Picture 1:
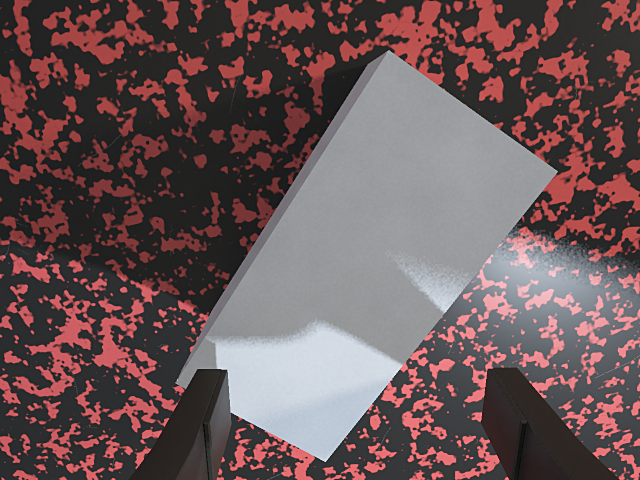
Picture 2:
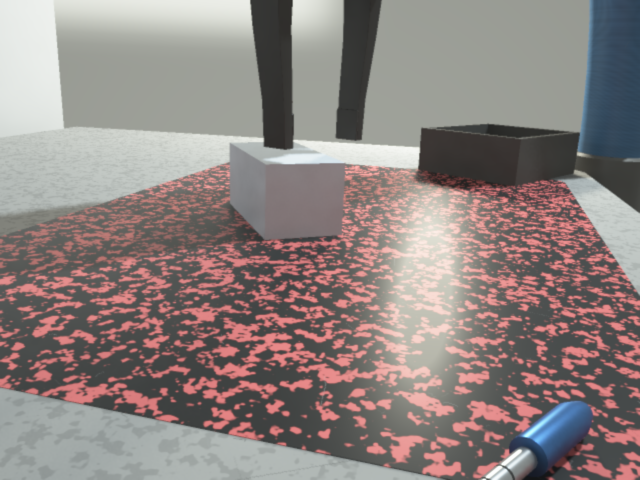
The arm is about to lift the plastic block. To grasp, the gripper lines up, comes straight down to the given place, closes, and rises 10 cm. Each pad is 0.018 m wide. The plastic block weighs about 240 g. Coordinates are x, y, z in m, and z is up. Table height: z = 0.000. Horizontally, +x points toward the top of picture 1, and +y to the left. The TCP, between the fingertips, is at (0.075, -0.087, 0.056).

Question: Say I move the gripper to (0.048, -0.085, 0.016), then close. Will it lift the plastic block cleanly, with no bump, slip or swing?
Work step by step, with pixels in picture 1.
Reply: Open fingertips: (248, 391) and (433, 390)
Their height above the table: 0.016 m
Way in: clear.
The fingers overlap it by 0.032 m from their tips.
They meet a corner or a slope.
That's too steep for friction to hold.
Answer: No
